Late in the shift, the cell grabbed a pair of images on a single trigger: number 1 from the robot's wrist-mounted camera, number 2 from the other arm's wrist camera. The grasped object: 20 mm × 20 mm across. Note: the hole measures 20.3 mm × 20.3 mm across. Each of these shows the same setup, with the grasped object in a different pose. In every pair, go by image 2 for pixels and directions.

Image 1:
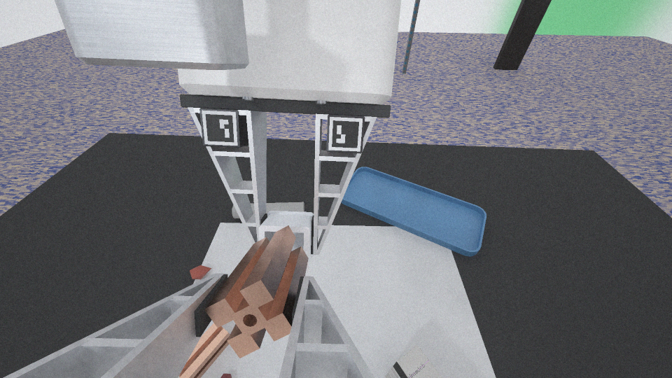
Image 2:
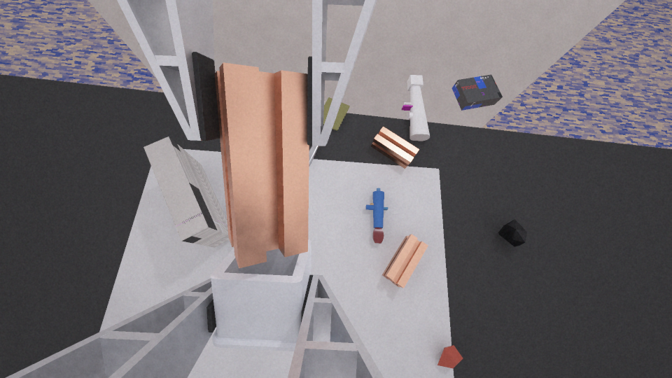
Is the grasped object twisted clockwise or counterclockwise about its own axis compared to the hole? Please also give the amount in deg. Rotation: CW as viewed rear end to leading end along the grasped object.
Counterclockwise, 30.9°
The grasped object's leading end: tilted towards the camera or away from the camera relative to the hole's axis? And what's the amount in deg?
0.0°
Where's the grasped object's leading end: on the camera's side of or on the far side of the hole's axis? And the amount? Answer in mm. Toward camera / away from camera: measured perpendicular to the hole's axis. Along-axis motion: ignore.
Camera's side, 2 mm
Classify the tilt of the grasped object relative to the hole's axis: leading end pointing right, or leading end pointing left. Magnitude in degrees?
0.0°
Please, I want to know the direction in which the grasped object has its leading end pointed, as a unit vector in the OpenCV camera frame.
[-0.04, 0.96, 0.28]

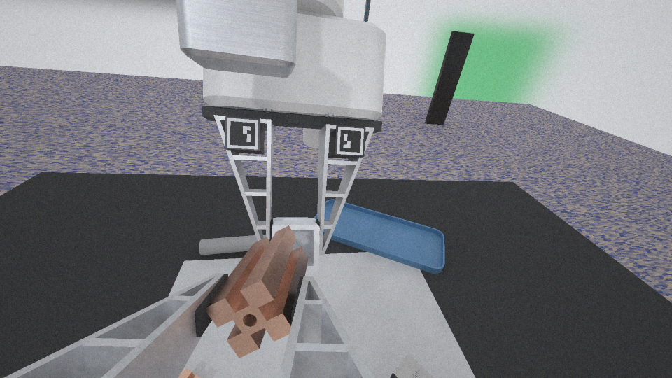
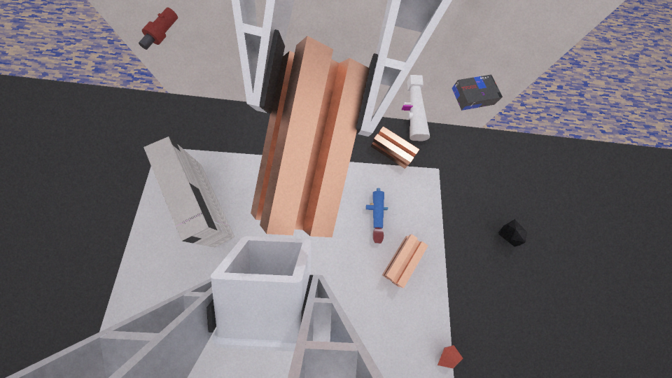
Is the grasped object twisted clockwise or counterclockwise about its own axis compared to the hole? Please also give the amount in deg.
Counterclockwise, 30.2°
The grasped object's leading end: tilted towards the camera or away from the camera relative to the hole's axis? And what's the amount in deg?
Towards, 8.2°
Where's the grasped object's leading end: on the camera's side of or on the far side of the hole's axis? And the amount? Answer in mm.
Camera's side, 4 mm
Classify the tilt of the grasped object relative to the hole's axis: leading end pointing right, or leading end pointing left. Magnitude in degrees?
Left, 12.7°
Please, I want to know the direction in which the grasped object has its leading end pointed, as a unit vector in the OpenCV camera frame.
[-0.22, 0.97, 0.09]

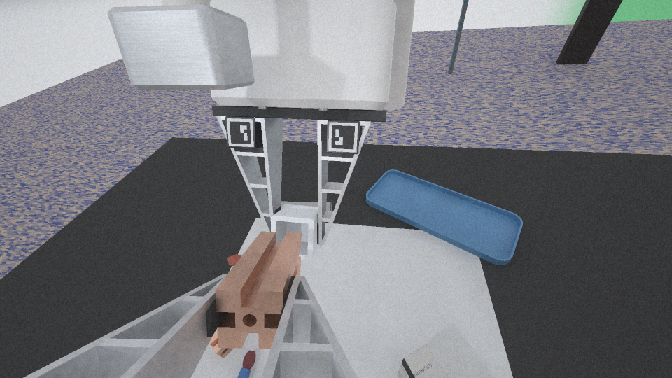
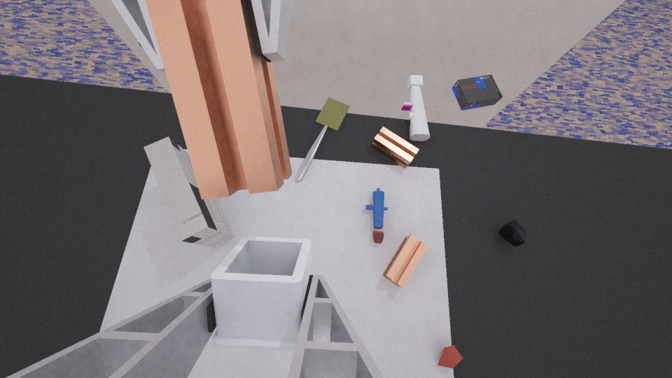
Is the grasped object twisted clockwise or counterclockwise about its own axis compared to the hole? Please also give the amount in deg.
0.0°
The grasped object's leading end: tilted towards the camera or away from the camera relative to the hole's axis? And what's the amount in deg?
Towards, 3.3°
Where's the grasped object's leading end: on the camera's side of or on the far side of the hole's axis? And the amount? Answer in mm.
Camera's side, 2 mm
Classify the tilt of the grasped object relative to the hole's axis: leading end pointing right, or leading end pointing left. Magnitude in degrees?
Right, 8.9°
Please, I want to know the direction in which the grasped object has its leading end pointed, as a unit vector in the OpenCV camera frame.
[0.12, 0.96, 0.27]

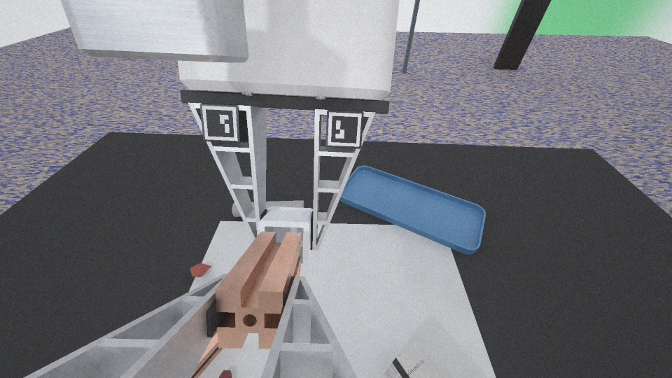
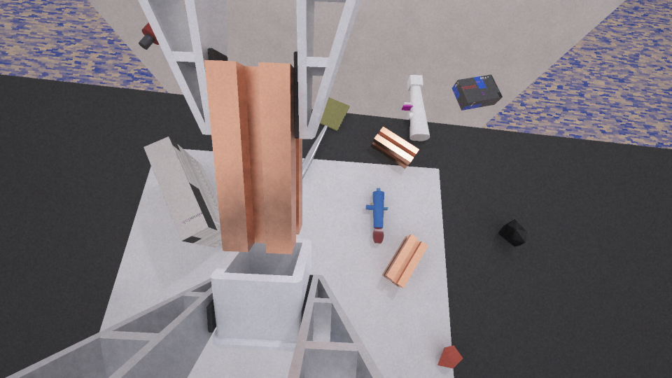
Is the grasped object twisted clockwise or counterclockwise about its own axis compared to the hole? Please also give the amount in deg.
0.0°
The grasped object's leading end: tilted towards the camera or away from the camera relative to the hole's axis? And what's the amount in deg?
0.0°
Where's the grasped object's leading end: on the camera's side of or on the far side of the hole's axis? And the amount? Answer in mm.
0 mm
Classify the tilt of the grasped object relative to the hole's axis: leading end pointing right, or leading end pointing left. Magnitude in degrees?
0.0°
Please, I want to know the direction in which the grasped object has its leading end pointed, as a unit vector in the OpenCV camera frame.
[-0.04, 0.96, 0.28]

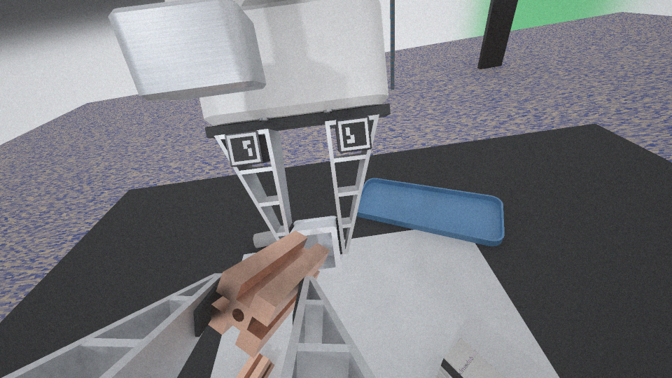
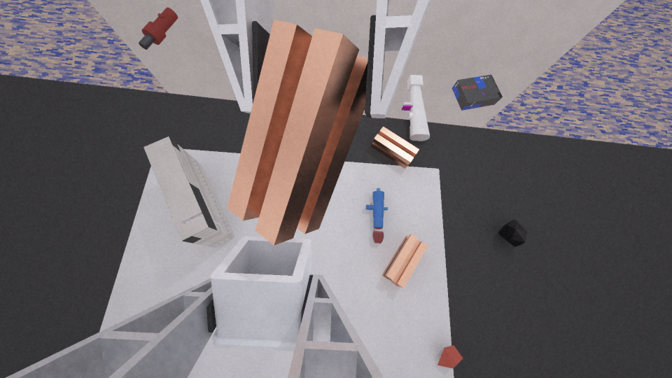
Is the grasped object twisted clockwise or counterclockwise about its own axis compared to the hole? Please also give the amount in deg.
Clockwise, 31.8°
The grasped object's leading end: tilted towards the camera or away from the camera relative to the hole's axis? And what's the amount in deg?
Away, 6.2°
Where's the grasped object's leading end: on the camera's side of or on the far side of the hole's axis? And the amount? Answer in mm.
Camera's side, 4 mm
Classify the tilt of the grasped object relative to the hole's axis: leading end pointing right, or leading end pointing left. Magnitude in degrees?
Left, 16.7°
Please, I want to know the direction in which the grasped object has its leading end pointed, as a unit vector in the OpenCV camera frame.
[-0.34, 0.89, 0.29]

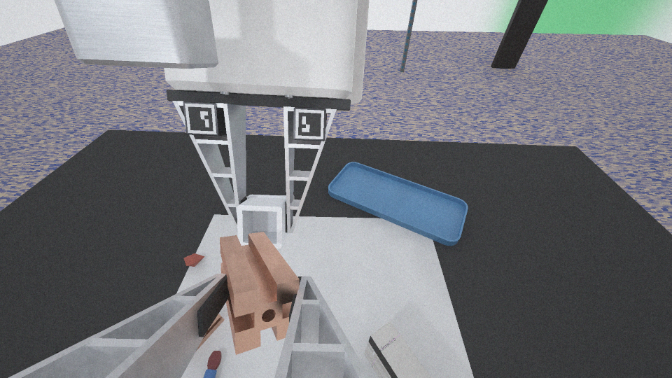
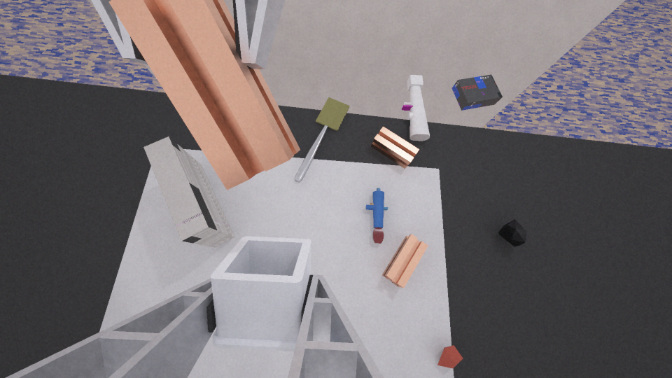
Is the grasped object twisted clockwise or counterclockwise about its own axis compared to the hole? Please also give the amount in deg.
0.0°
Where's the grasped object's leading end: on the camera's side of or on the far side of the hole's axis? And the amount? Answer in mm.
Far side, 3 mm
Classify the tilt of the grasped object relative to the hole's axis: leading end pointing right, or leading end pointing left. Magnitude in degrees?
Right, 26.8°
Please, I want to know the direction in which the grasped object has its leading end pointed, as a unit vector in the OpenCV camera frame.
[0.43, 0.86, 0.26]
